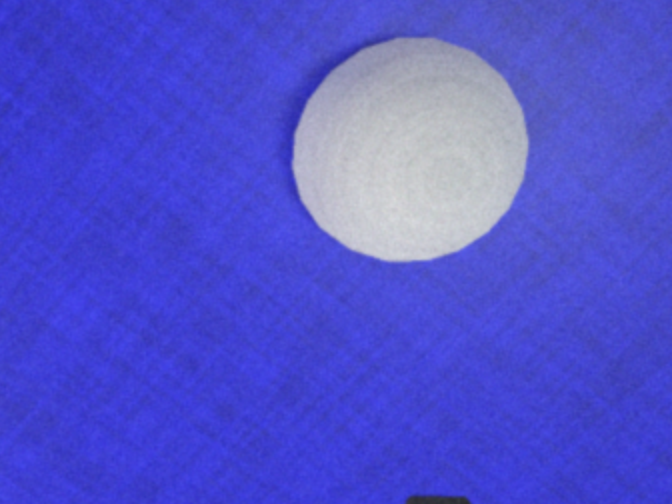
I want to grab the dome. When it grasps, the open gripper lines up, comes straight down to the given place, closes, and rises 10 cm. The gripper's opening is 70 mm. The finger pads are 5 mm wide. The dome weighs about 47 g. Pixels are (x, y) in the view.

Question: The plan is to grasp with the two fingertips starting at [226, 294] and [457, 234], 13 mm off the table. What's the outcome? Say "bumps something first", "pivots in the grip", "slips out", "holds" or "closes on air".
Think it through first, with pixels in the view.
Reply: Way in: a finger hits the dome at [474, 234].
Answer: bumps something first
